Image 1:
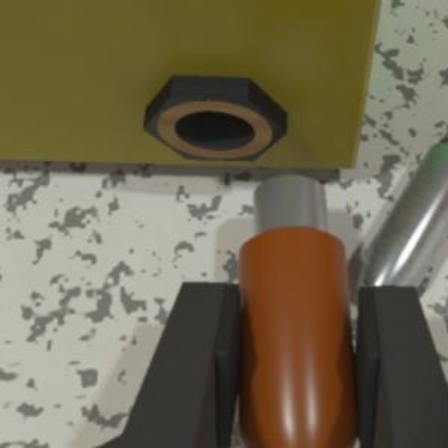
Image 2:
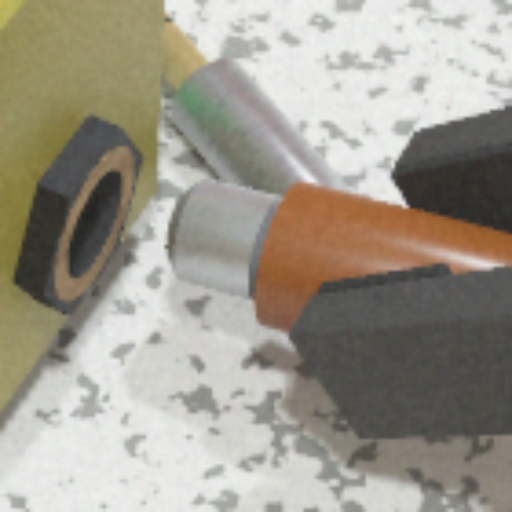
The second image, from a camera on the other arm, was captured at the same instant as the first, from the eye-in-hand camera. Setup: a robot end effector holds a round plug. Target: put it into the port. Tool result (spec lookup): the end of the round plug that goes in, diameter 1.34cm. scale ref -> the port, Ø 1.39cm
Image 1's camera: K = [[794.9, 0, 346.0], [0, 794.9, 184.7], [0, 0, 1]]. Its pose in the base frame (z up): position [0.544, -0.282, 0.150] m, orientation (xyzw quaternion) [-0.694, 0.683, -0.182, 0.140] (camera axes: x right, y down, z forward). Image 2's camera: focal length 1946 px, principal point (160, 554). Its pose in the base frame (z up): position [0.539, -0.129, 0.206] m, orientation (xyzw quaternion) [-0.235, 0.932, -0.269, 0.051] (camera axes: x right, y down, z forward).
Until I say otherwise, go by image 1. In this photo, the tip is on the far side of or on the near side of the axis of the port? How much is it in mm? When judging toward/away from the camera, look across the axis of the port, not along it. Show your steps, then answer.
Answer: Image 1: tip at (289, 186), port at (215, 131)
Image 2: tip at (180, 226), port at (95, 224)
Let g be the gap along the axis, d the offset away from image 1's camera, and s the offset to the right in image 1
s ≈ 13.7 mm
In image 1 it looks 8.8 mm out along the axis: 0.87 g + 0.5 d - 0.03 s = 8.8
In image 2 it looks -4.0 mm across the axis (down is positive): 0.67 d - 0.75 s = -4.0
Solving: g = 5.2 mm, d = 9.4 mm
=> Far side, 9.4 mm
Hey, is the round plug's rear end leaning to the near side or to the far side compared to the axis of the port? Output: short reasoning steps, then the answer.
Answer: If it were straight, the round plug would be seen about 64° from end-on
It's seen about 57° from end-on
Its rear end leans 64 - 57 = 7° to the near side, so its tip points to the far side
=> Near side
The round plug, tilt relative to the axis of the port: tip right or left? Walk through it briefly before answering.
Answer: Tip at (289, 186)
30 mm back along its center line: (295, 341)
If it were straight, that would be at (283, 348)
The difference has a component of 10.7 px right
At about 6.07 px/mm, that's 10.7 / 6.07 = 1.8 mm
Its rear end leans asin(1.8 / 30) = 3° that way, so its tip points left
=> Left
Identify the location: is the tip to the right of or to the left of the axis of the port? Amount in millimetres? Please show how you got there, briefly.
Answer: Tip at (289, 186), port at (215, 131)
Gap along the axis ≈ 5.3 mm
Pushed straight in, it lands at (290, 161)
Its miss has a component of 76.6 px right
Scale that way ≈ 5.59 px/mm
Offset = 76.6 / 5.59 = 13.7 mm
=> Right, 13.7 mm
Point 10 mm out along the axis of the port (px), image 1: (210, 183)
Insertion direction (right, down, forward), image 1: [0.00, -0.90, 0.44]
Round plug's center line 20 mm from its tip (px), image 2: (328, 265)
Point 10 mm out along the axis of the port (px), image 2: (169, 255)
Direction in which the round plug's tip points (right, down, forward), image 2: [-0.91, -0.30, 0.29]
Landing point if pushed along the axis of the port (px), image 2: (143, 210)
